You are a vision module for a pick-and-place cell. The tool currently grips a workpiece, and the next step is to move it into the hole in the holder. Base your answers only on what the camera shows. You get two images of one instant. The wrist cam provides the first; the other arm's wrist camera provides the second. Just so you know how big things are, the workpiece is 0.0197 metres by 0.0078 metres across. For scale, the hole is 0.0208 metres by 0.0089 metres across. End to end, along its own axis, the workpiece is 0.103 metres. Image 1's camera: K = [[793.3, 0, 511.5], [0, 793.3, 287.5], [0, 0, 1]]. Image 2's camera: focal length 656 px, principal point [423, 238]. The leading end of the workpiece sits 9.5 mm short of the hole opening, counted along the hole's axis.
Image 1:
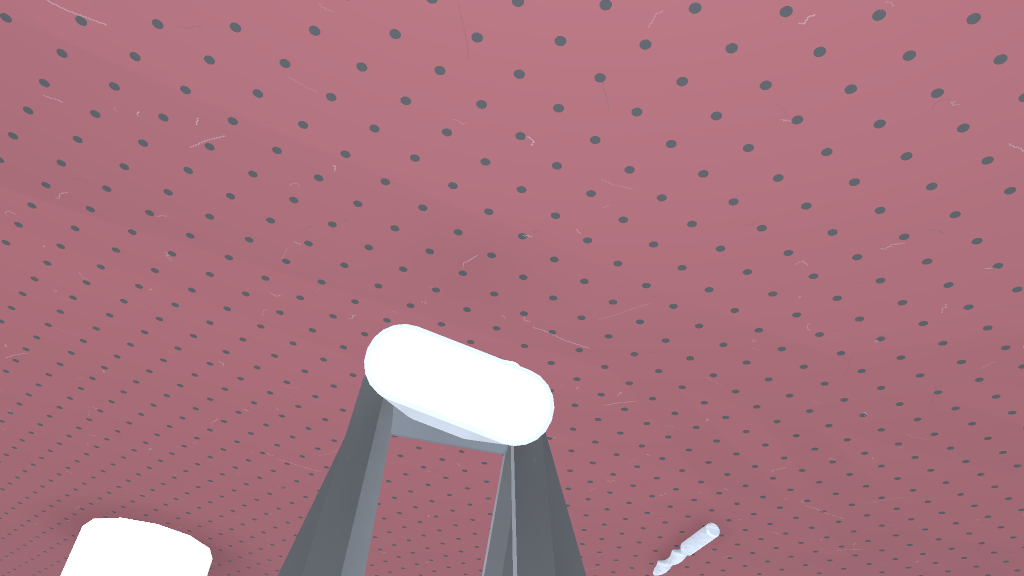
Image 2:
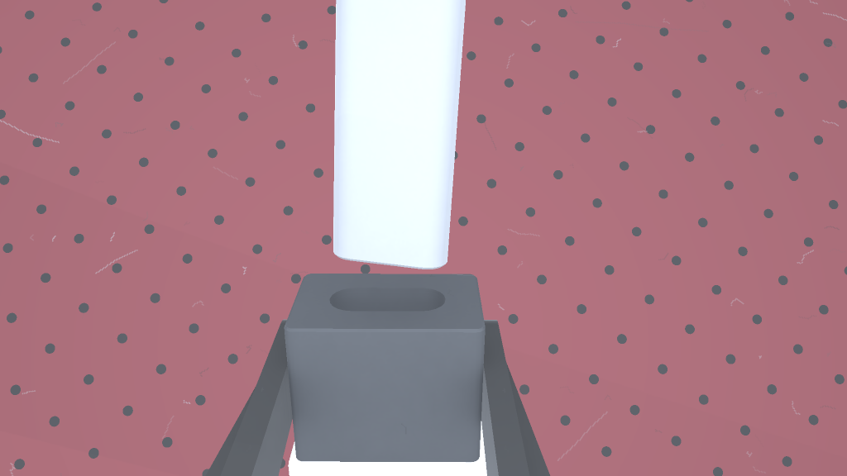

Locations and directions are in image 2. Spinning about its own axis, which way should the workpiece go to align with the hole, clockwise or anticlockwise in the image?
It should go anticlockwise.
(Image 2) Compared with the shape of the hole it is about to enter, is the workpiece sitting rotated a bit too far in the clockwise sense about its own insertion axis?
Yes
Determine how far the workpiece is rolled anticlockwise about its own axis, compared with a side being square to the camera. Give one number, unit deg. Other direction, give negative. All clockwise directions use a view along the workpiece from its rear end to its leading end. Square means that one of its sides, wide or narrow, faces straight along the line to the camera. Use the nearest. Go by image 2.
-12.9
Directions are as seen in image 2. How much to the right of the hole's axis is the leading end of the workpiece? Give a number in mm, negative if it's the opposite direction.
0.5
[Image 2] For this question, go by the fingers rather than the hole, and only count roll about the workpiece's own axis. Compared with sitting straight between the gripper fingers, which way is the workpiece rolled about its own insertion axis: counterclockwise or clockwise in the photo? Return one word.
clockwise
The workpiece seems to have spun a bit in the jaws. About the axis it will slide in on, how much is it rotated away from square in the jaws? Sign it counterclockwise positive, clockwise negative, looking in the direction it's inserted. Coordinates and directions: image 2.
-20.1°
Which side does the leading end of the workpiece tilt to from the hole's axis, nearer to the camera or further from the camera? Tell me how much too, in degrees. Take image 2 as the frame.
Nearer, 4.0°
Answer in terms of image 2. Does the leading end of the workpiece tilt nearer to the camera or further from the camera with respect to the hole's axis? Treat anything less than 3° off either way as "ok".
Nearer
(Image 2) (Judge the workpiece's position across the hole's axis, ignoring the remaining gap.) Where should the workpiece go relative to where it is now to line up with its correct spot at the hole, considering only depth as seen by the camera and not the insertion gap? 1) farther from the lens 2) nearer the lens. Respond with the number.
1
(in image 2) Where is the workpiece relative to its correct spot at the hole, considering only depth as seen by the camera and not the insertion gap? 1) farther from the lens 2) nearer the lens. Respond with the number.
2
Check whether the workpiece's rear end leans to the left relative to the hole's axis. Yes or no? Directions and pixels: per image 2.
No
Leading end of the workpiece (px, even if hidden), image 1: [443, 412]
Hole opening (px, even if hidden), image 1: [445, 398]
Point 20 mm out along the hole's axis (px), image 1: [440, 399]
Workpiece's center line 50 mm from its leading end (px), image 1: [448, 404]
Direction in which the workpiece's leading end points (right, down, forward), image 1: [-0.10, 0.18, 0.98]
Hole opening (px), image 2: [387, 299]
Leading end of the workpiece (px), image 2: [389, 258]
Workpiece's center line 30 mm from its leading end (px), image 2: [397, 77]
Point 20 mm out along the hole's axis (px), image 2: [385, 193]
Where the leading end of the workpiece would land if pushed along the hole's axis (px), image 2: [390, 307]
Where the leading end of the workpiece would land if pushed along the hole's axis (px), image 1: [446, 411]
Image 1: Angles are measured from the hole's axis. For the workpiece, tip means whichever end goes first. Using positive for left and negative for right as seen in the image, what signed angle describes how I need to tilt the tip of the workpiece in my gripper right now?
-3.7°
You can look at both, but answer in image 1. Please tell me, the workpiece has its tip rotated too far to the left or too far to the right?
Too far to the left.
